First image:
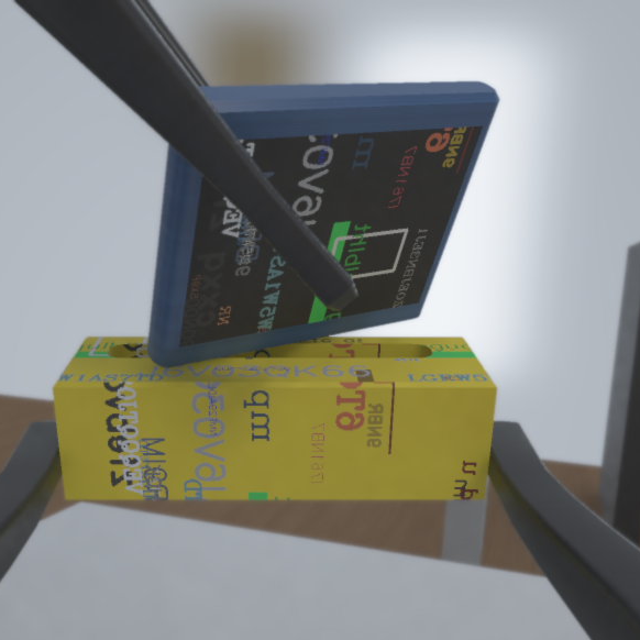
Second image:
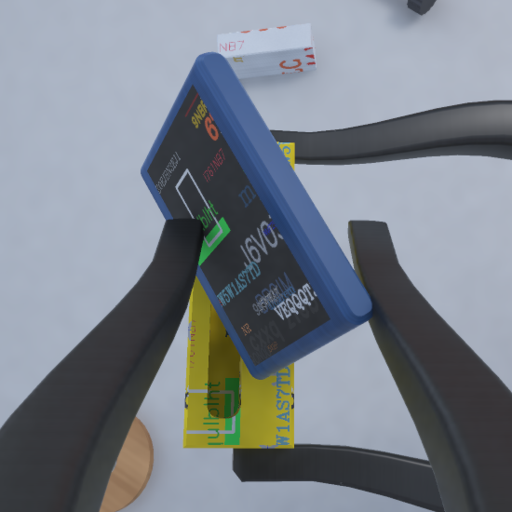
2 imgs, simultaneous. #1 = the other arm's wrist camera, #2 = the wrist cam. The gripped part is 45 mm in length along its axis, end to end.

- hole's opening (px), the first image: (270, 350)
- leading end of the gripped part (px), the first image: (293, 334)
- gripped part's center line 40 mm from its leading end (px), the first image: (347, 120)
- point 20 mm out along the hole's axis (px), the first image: (269, 236)
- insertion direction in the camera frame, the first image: [0.00, 0.92, 0.39]
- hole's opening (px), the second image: (227, 287)
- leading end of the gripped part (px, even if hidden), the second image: (204, 267)
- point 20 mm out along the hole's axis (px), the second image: (229, 271)
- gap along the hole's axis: 1.2 mm
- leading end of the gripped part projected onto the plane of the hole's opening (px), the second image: (205, 268)
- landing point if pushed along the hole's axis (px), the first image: (293, 341)
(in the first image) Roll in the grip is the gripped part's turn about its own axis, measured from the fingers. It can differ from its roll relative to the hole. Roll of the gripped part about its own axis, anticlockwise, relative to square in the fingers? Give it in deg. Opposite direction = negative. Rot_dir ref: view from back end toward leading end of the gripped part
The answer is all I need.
+33.5
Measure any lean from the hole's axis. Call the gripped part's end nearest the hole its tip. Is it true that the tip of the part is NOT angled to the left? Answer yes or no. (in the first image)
no
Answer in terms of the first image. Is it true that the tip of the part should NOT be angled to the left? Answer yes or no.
yes
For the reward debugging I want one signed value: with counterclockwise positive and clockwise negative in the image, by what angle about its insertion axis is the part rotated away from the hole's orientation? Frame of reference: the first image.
30.6°
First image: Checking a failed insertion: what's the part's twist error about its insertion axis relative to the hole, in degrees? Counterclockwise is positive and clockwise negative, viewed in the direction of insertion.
30.6°
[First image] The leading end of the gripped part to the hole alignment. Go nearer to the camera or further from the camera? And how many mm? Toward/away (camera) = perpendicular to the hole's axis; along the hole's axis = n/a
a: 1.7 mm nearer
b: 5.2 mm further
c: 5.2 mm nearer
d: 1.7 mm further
c
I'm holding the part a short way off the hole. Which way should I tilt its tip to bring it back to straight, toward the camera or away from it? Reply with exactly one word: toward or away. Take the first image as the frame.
toward
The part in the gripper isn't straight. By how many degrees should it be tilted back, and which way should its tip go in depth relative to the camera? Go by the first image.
18.1°, tip toward the camera
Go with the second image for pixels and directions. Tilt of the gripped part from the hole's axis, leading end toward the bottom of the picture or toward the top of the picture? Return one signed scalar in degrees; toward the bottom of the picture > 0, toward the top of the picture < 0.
+10.4
